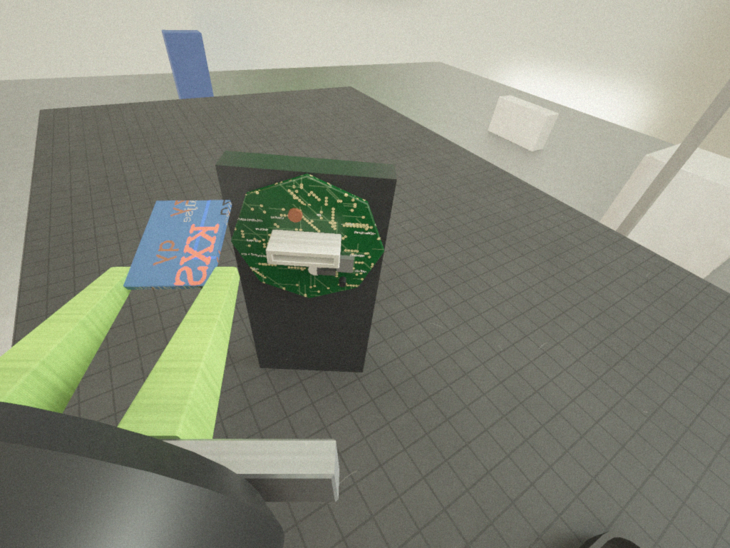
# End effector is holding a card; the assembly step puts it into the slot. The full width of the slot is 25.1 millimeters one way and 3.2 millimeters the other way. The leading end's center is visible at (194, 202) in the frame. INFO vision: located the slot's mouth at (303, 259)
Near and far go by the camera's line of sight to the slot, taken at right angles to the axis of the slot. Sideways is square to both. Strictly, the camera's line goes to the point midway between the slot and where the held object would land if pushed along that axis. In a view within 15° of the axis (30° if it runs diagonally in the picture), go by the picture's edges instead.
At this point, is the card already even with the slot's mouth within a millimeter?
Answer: No
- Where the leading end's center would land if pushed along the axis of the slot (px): (202, 190)
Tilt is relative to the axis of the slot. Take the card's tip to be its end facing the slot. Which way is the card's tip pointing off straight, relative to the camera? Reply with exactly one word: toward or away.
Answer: toward
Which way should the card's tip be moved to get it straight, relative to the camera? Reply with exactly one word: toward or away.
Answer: away
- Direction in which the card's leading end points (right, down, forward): [-0.01, -0.86, 0.51]
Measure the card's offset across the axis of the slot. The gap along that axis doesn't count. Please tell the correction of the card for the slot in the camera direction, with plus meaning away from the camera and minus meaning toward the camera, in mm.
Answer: +13.3 mm
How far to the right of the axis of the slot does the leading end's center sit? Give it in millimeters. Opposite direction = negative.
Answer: -42.5
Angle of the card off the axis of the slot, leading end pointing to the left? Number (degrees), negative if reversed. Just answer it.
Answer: 8
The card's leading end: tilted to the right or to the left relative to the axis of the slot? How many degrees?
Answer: 8° left
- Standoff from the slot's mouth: 7.5 mm
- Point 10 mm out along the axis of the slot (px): (300, 276)
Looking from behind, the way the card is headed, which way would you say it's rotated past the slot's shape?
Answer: Counterclockwise.
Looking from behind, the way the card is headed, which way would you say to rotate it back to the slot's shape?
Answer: Clockwise.
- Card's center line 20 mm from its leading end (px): (178, 252)
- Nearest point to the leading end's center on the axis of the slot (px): (301, 272)
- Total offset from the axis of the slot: 44.6 mm
